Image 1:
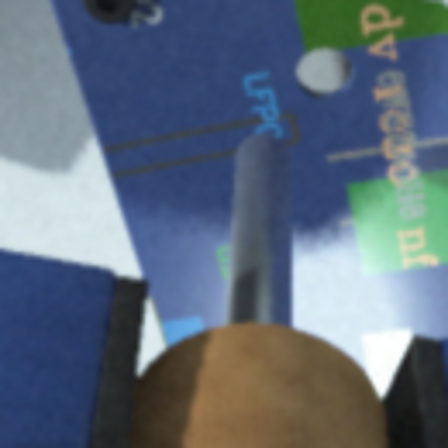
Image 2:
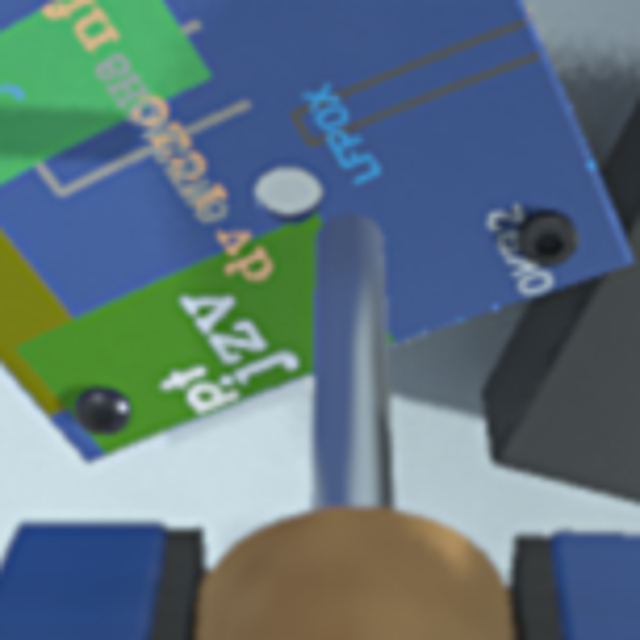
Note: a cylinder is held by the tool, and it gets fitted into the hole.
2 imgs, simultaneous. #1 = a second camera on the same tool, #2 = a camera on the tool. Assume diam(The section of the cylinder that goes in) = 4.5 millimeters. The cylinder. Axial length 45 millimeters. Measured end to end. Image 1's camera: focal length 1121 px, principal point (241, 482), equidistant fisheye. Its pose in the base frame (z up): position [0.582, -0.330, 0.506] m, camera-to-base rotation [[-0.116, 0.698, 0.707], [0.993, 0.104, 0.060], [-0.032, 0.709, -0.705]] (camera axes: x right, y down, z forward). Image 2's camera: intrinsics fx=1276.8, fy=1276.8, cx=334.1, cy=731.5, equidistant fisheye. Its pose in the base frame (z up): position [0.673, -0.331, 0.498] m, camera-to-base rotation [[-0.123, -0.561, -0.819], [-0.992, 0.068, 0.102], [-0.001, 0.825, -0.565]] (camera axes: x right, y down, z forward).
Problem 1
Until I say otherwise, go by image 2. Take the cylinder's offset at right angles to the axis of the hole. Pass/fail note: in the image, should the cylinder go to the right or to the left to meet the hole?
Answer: To the left
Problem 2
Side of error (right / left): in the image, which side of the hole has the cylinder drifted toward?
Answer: Right
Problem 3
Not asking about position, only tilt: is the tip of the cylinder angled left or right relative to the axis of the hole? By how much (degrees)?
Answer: 0°
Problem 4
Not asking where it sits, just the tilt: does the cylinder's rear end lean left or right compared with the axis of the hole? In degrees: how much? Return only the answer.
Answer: 0°
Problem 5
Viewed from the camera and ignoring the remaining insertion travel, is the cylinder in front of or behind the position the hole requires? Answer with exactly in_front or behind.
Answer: in_front
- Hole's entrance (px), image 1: (324, 74)
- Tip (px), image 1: (263, 157)
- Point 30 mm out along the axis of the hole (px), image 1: (338, 260)
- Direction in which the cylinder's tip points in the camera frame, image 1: [0.03, -0.71, 0.70]
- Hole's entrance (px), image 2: (288, 197)
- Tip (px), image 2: (349, 241)
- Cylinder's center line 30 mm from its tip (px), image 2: (353, 577)
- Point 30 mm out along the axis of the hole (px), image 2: (274, 468)
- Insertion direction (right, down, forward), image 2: [0.00, -0.82, 0.57]
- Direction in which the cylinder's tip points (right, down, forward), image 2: [0.00, -0.82, 0.57]
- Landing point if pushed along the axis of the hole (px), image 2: (348, 156)
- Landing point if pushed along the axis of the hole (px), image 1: (265, 97)
